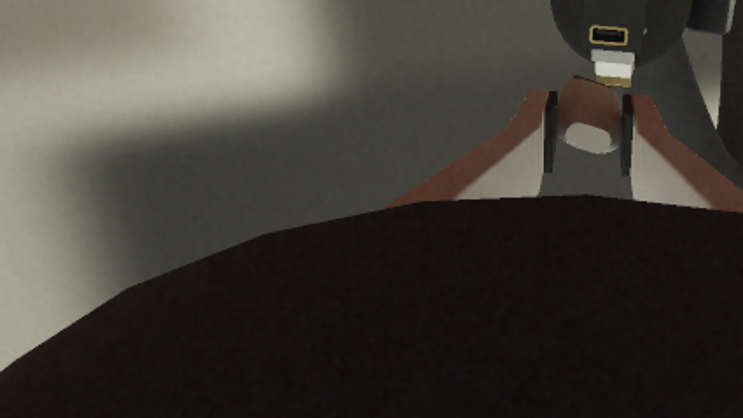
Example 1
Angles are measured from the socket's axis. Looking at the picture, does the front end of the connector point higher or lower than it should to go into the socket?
lower

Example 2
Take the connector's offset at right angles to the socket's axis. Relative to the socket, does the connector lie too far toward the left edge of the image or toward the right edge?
It lies too far toward the left edge.

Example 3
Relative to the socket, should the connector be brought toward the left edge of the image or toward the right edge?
It should be brought toward the right edge.

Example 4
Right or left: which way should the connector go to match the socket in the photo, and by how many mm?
Right, 3.1 mm

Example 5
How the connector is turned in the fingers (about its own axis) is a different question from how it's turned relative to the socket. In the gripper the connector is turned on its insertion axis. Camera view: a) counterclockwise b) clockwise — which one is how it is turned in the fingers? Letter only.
b

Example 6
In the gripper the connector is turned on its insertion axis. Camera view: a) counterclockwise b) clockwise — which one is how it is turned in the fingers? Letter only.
b

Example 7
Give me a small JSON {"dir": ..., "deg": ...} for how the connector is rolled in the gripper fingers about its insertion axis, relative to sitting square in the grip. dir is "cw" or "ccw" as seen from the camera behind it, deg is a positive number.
{"dir": "cw", "deg": 16}

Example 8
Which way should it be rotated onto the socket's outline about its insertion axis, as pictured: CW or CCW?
CCW

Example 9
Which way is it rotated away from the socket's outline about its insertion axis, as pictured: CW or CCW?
CW

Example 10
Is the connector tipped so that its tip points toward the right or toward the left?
Its tip points toward the left.

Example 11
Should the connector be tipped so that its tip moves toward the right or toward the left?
Its tip should move toward the right.

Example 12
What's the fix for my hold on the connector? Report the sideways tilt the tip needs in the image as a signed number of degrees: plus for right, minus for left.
4°

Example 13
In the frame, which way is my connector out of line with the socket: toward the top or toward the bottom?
bottom

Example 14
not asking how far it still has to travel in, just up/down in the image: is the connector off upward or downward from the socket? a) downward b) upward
a
